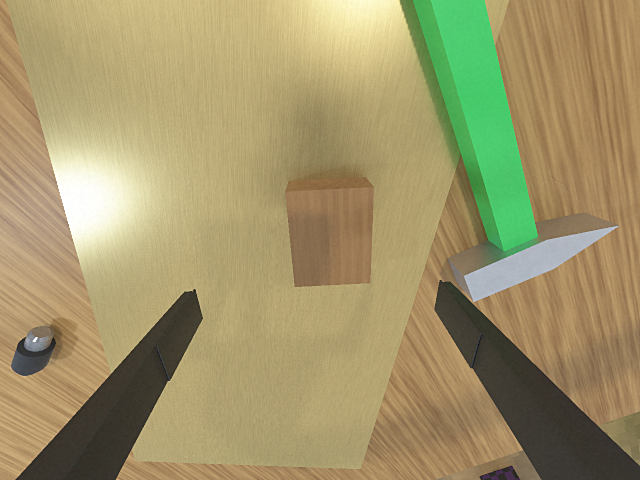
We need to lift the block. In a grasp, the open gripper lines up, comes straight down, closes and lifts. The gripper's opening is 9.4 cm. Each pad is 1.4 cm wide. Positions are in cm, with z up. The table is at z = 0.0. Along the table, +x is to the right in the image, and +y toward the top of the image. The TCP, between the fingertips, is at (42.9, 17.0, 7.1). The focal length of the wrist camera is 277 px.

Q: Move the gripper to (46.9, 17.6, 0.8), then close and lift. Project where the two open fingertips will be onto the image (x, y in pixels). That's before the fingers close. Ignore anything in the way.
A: (306, 228) and (463, 222)

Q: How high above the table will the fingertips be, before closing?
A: 0.8 cm

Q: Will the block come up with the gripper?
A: No
